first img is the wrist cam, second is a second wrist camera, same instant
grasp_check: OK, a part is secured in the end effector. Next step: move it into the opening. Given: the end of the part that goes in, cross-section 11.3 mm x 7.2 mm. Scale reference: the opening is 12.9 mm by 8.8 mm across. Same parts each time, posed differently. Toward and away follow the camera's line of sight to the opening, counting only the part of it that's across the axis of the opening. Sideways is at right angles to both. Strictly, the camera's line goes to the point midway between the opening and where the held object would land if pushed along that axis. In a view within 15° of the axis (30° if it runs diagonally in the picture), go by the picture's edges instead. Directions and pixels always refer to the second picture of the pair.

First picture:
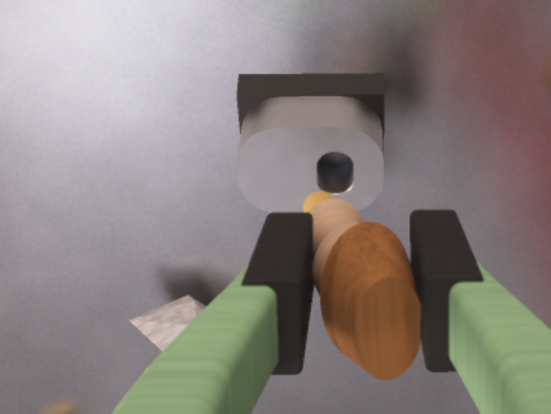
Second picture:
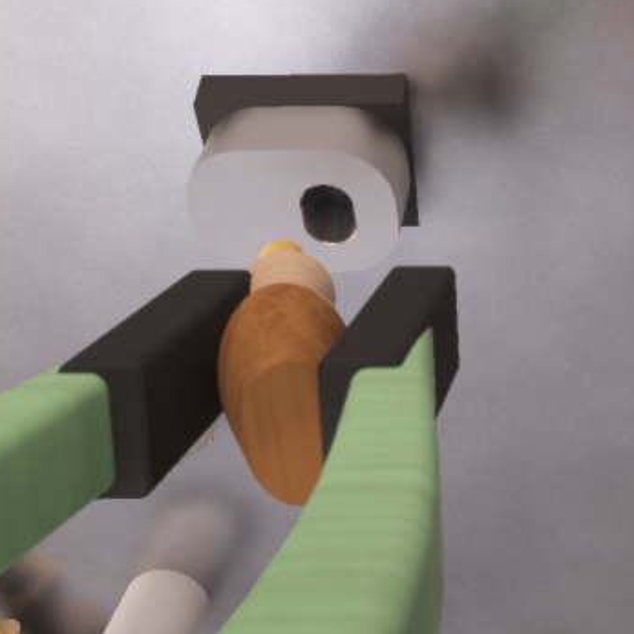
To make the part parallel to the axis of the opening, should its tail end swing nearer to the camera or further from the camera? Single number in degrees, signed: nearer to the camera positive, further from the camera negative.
-20
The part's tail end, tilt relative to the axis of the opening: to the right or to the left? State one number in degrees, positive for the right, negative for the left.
+10
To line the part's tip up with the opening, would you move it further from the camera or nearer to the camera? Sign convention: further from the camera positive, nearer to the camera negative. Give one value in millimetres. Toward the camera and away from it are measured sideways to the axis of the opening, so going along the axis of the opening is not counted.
+0.6
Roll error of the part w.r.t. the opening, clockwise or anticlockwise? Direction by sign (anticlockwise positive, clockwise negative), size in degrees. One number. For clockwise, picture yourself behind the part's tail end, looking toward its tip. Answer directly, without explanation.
+1

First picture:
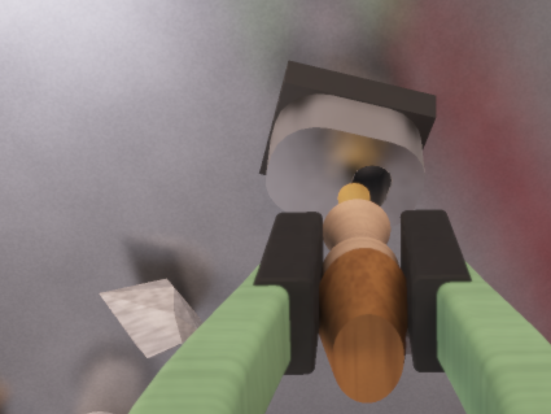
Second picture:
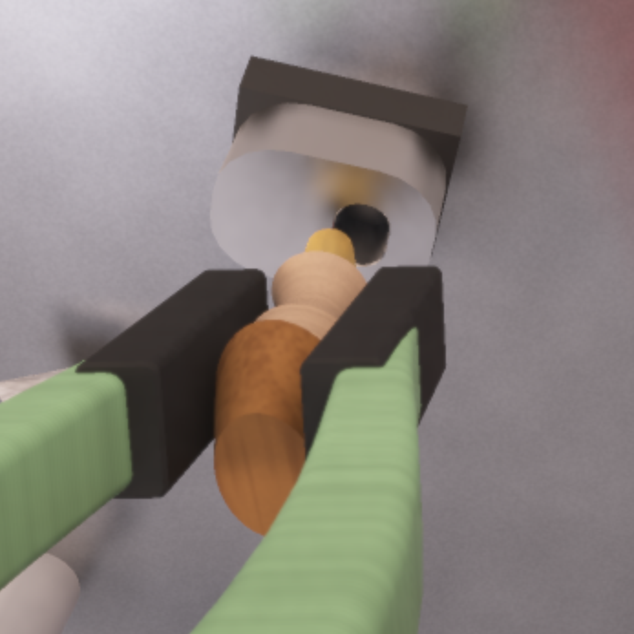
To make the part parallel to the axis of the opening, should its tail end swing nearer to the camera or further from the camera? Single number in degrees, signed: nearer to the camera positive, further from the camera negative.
-6
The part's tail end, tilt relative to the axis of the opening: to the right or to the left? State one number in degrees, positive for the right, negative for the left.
+1
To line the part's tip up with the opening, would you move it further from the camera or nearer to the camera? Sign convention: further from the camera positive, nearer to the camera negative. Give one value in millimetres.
-1.8
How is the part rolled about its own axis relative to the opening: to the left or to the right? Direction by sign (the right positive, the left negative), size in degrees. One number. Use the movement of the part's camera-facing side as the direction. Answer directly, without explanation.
-17

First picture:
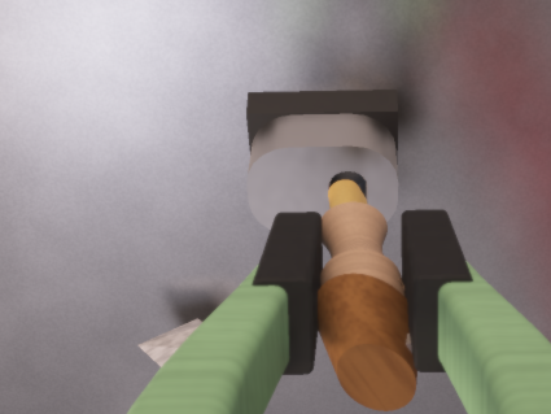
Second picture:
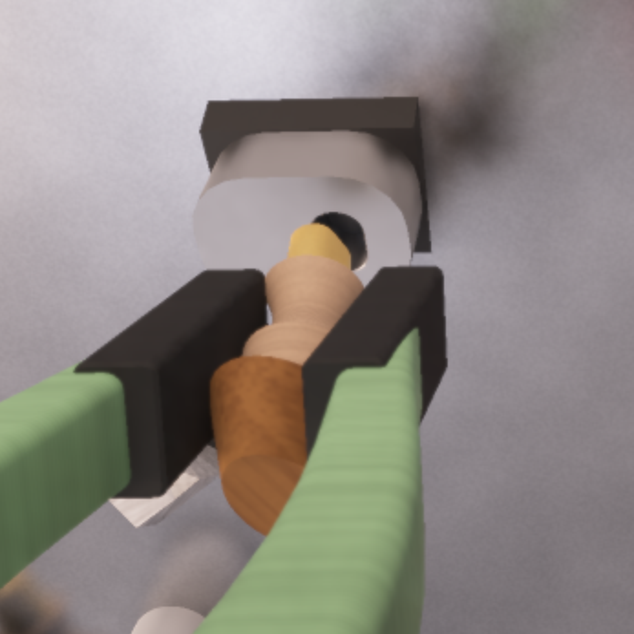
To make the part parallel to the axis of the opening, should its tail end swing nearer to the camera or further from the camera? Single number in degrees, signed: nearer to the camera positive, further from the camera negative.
0
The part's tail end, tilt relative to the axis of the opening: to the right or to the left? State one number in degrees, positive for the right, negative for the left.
+7
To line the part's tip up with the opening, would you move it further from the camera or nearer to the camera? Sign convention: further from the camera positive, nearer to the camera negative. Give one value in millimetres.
+6.1
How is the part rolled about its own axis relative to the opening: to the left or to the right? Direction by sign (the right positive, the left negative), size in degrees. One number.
-23

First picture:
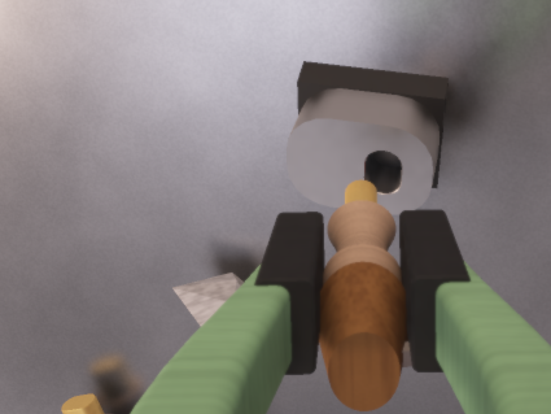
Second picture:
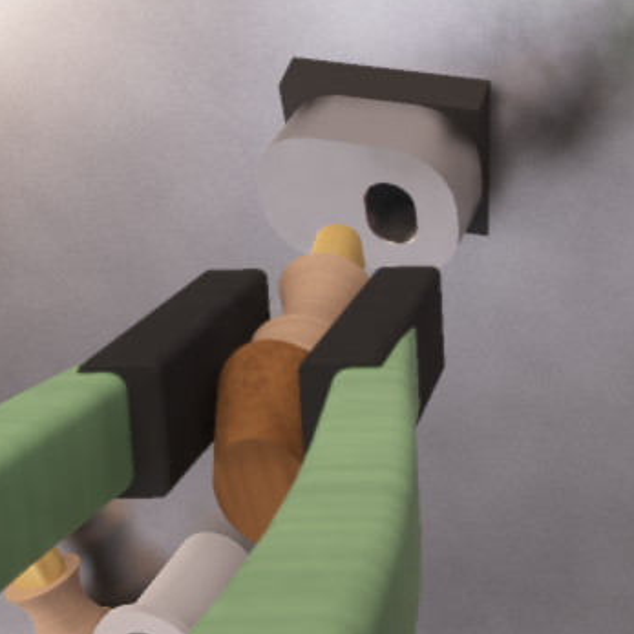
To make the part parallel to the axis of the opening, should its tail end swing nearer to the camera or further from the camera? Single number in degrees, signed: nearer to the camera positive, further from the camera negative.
-6
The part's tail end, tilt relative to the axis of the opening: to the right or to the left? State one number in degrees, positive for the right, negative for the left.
+10
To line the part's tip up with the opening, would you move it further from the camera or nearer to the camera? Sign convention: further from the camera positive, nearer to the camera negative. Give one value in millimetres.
+1.4
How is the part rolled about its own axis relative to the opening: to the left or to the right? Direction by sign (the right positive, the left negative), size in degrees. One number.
-2

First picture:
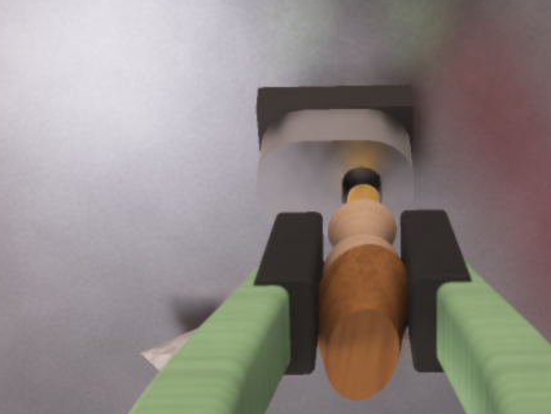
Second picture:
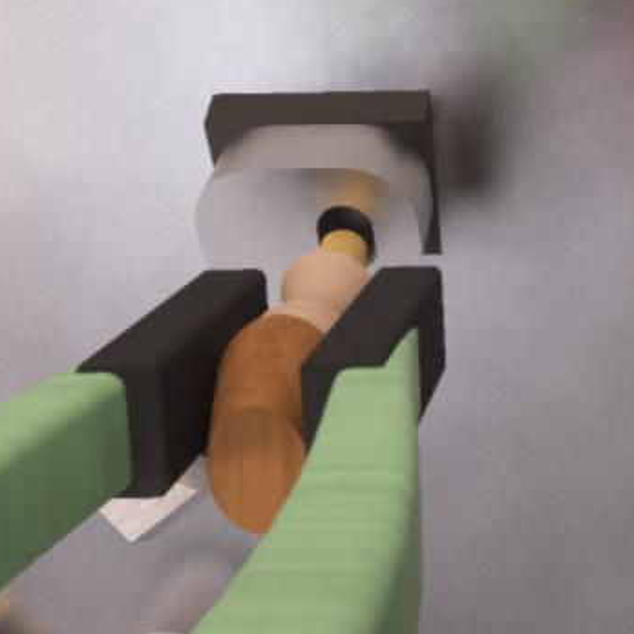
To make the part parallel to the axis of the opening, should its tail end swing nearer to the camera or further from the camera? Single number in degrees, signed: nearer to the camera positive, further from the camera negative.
-4
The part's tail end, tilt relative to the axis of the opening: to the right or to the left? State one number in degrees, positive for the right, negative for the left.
-2
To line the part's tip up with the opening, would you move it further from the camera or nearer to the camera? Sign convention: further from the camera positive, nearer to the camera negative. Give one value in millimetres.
-1.5
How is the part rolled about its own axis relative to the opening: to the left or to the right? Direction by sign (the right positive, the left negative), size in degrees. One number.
+9

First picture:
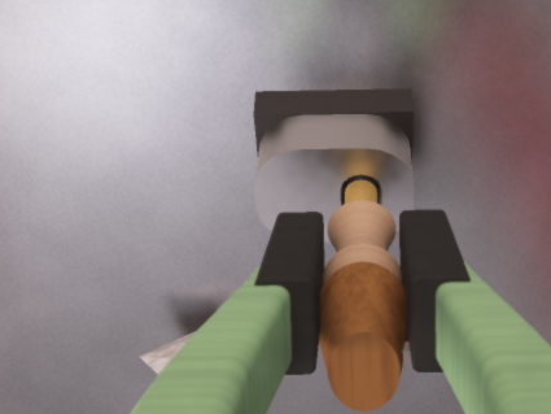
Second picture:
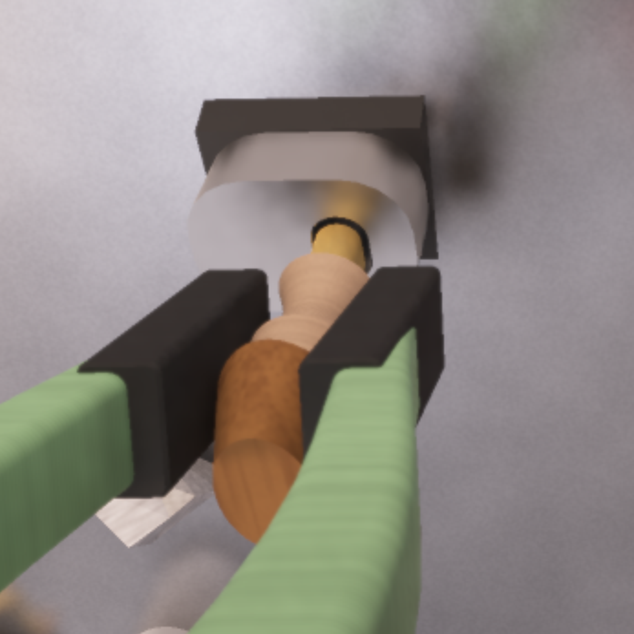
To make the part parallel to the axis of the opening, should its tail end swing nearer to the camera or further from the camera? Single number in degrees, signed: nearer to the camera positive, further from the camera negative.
0
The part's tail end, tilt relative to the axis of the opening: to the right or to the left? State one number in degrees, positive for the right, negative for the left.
0
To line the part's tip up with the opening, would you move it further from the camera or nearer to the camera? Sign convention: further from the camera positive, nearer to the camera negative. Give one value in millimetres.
0.0
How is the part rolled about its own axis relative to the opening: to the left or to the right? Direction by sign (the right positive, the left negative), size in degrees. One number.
0
